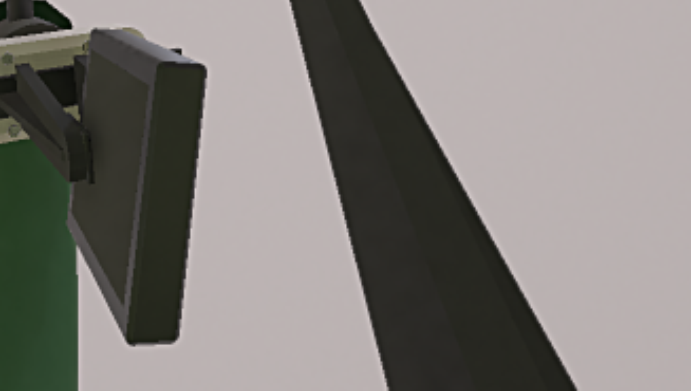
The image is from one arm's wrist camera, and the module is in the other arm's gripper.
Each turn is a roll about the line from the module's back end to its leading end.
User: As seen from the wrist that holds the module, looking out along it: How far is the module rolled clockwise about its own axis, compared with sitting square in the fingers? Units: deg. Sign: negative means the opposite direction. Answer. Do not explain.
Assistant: -13
